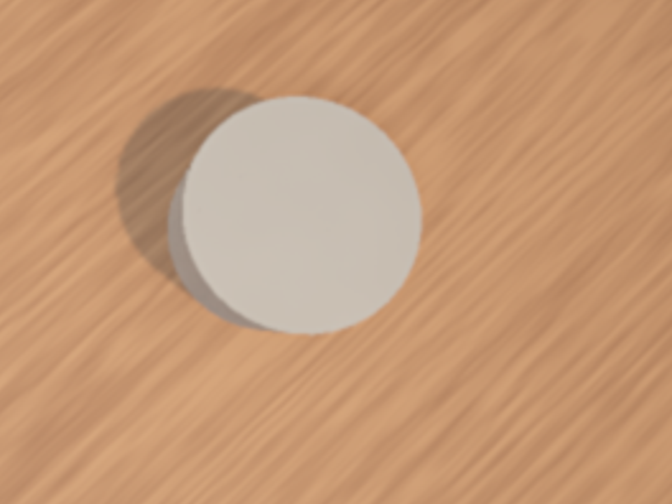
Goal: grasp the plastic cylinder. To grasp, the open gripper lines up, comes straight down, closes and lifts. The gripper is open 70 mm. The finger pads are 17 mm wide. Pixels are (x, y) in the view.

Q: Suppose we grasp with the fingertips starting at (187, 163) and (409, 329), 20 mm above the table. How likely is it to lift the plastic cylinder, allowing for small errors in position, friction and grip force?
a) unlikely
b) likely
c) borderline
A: c
